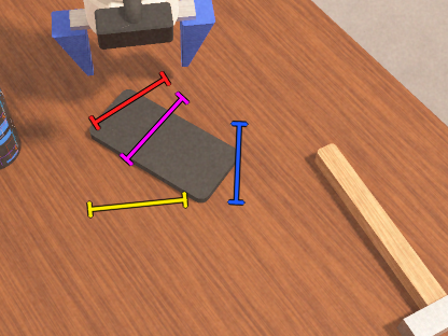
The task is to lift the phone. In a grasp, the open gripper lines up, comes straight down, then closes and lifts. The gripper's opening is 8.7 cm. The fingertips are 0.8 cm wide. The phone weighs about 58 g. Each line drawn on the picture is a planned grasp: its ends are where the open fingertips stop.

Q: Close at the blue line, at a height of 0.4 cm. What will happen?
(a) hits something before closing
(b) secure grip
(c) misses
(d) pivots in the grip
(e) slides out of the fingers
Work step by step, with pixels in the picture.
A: Open fingertips: [236, 202] and [239, 123]
Way in: clear.
The fingers overlap it by 0.4 cm from their tips.
They meet a corner or a slope.
That's too steep for friction to hold.
Answer: e
